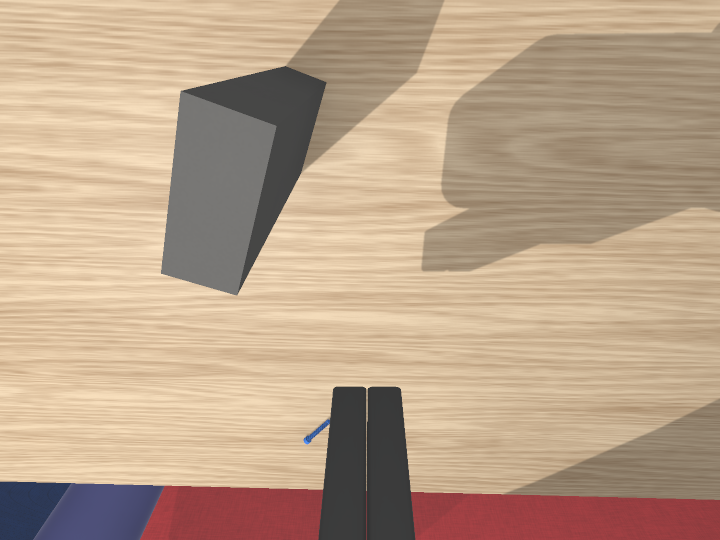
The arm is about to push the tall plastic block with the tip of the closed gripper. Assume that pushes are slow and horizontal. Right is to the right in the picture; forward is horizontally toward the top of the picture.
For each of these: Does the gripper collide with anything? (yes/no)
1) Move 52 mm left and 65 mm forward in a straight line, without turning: yes
